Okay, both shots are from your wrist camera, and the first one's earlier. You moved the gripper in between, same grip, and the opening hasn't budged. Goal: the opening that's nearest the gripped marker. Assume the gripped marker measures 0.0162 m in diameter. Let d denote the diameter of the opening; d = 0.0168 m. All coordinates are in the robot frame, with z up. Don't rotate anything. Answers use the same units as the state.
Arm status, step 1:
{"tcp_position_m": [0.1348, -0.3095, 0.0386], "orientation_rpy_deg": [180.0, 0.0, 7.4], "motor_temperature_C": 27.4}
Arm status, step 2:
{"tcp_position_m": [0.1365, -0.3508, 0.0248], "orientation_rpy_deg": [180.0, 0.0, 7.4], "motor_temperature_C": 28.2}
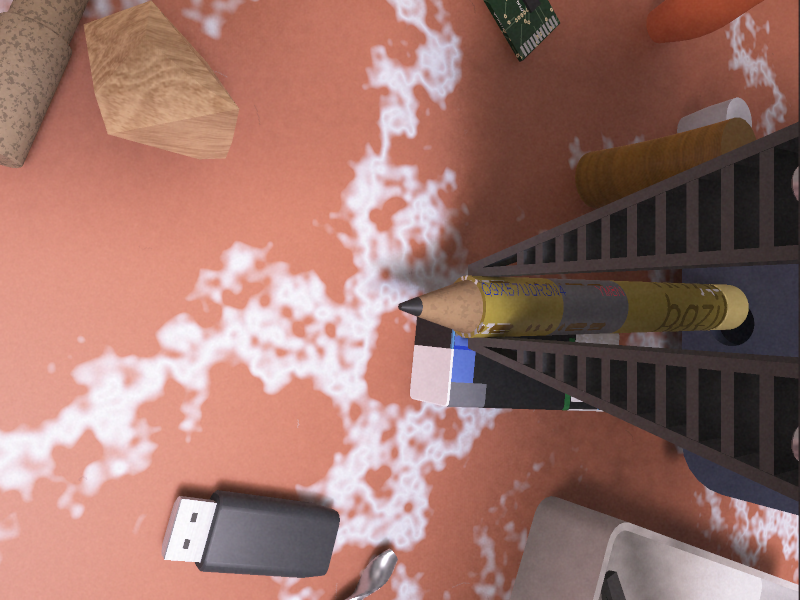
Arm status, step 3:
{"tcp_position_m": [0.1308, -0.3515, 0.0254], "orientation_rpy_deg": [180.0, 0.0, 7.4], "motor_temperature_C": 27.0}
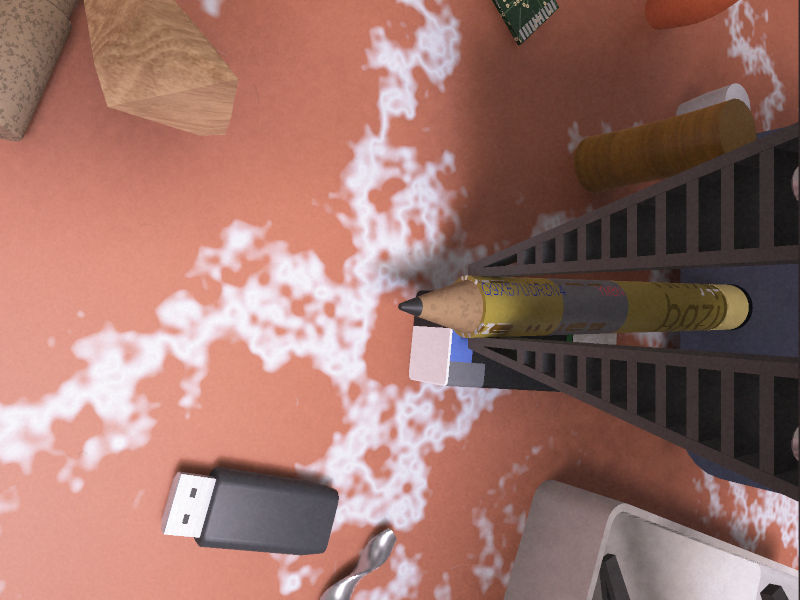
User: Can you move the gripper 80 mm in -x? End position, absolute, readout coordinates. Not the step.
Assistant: [0.0508, -0.3515, 0.0254]
